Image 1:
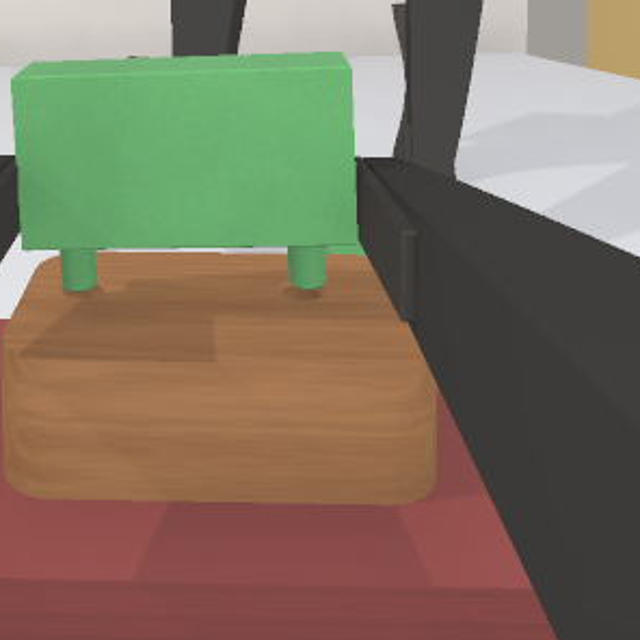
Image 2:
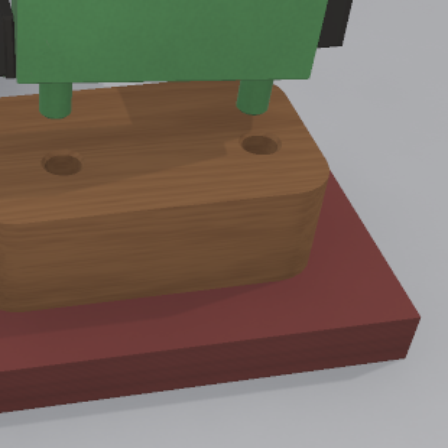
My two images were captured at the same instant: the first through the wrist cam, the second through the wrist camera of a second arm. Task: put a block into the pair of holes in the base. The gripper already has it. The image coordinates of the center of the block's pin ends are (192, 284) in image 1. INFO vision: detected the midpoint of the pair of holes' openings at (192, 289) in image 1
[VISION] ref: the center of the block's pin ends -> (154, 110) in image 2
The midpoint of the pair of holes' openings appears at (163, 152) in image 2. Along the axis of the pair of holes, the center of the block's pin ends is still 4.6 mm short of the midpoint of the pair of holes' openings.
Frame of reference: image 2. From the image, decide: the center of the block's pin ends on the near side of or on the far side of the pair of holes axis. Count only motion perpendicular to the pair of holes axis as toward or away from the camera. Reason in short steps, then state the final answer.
Image 2: leading end at (154, 110), pair of holes at (163, 152)
Image 1: leading end at (192, 284), pair of holes at (192, 289)
Let g be the gap along the axis, d the offset away from image 2's camera, and s the offset to the right in image 2
s ≈ -2.4 mm
In image 2 it looks 8.2 mm out along the axis: 0.83 g + 0.56 d = 8.2
In image 1 it looks 0.8 mm out along the axis: 0.91 g - 0.39 d + 0.12 s = 0.8
Solving: g = 4.6 mm, d = 7.9 mm
Final answer: far side
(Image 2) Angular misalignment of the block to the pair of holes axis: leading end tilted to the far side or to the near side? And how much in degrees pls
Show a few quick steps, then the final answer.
Leading end at (154, 110)
20 mm back along its center line: (165, 15)
If it were straight, that would be at (161, 17)
The difference has a component of 3.1 px to the far side
At about 2.5 px/mm, that's 3.1 / 2.5 = 1.2 mm
Its upper end leans asin(1.2 / 20) = 3° that way, so its leading end points to the near side
Final answer: 3 deg to the near side
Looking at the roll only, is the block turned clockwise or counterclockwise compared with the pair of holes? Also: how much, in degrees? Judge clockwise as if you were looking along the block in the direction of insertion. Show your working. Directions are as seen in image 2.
Across its leading end, its midline runs from (39, 113) to (266, 108)
Matched to the pair of holes, that would run from (40, 116) to (264, 105)
So it's rolled about 3° clockwise
Final answer: 3 deg clockwise
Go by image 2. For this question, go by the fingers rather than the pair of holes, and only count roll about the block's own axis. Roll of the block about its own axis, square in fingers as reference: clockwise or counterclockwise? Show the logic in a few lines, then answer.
Across its leading end, its midline runs from (39, 113) to (266, 108)
Square in the fingers, that would run from (40, 116) to (264, 105)
So it's rolled about 3° clockwise
Final answer: clockwise
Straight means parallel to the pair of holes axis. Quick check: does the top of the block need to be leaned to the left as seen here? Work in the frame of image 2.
Yes.
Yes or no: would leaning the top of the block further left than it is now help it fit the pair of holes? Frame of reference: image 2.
yes
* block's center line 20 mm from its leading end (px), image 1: (187, 176)
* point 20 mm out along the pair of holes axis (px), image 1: (192, 186)
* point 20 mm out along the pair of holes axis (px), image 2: (171, 61)
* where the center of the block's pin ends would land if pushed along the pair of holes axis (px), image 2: (153, 130)
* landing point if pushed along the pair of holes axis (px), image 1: (192, 308)
